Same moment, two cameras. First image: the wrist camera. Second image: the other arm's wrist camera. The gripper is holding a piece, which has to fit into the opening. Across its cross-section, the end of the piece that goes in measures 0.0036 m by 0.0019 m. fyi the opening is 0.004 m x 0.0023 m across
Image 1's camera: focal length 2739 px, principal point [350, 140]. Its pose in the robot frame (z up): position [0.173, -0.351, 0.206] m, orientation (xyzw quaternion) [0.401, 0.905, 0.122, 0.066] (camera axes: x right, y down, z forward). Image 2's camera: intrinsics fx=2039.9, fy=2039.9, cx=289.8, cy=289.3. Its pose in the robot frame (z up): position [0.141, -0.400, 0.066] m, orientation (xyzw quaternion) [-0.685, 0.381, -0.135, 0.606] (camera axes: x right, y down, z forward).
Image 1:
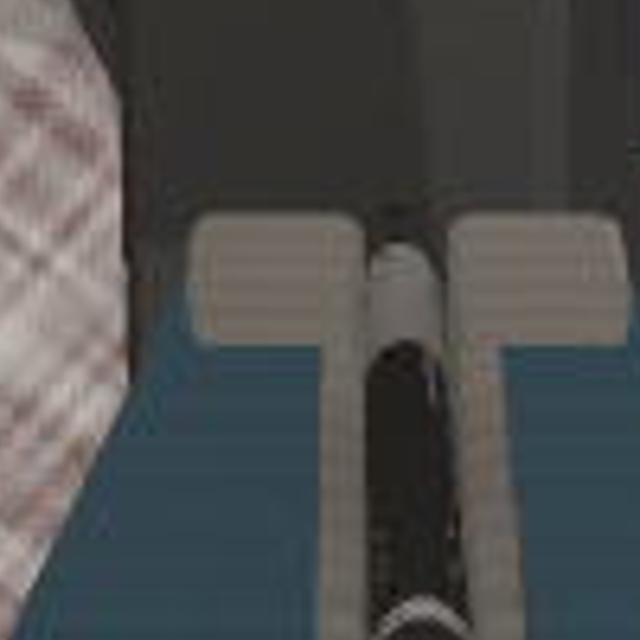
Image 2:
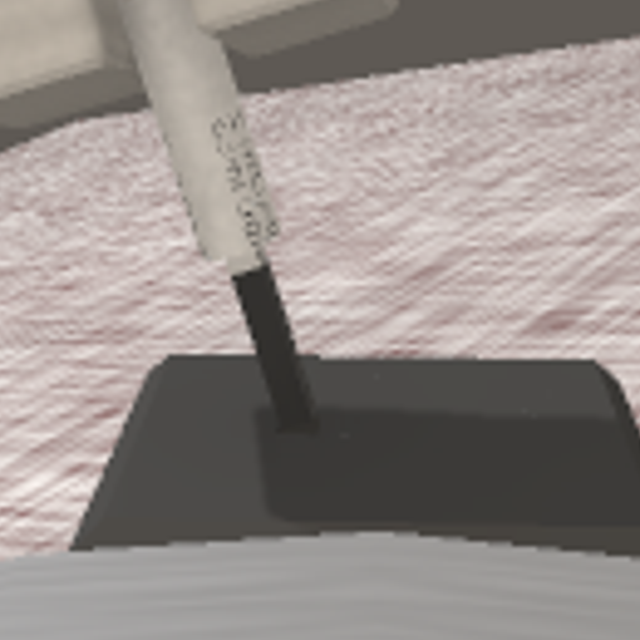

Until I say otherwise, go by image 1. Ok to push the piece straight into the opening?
Not yet. Swing the piece's back end 17.7 degrees left, pivoting on its leading end. Then slide it straight in.

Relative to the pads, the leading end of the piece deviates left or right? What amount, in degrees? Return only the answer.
left, 0.2 degrees

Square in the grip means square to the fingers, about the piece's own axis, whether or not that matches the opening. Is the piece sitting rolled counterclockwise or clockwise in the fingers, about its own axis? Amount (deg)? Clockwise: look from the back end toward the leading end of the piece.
Unclear from this view: probably between 17.0 degrees clockwise and 13.0 degrees counterclockwise. I'd look again from closer, or from another side.
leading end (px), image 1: [396, 238]
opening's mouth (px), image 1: [397, 234]
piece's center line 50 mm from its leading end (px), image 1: [415, 564]
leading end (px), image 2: [298, 417]
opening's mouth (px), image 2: [299, 424]
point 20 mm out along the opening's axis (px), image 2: [301, 84]
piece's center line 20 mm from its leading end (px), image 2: [192, 93]
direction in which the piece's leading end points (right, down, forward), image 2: [0.30, 0.93, 0.21]
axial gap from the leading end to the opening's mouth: 0.4 mm
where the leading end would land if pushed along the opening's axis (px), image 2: [298, 424]
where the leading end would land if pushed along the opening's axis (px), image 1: [397, 236]
